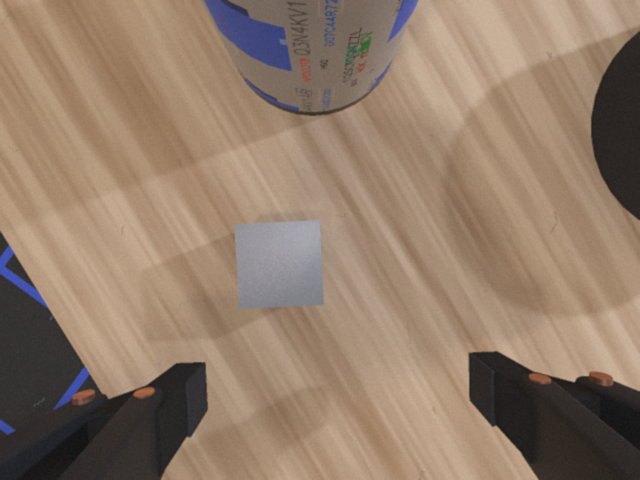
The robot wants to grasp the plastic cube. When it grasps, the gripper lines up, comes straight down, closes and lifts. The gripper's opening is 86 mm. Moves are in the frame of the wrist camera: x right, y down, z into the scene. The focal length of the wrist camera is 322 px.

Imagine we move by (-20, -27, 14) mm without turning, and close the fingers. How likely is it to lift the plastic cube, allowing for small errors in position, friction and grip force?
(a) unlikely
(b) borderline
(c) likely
c
